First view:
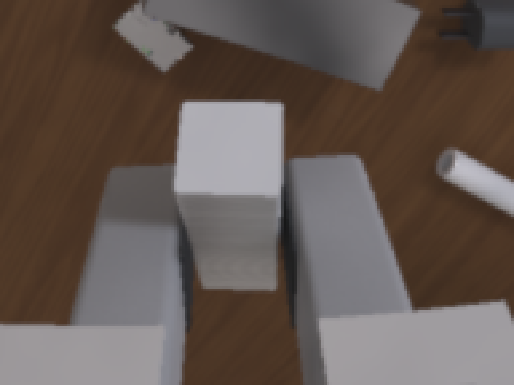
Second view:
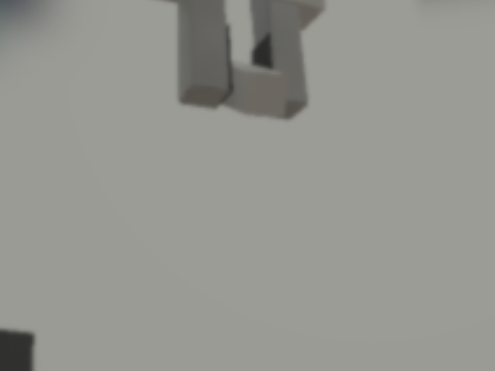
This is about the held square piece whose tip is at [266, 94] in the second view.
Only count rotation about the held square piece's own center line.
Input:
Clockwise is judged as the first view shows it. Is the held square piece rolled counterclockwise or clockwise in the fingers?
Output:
clockwise
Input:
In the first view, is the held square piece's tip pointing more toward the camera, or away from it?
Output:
away
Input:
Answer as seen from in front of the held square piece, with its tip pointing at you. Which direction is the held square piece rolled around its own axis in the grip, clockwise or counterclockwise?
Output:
counterclockwise
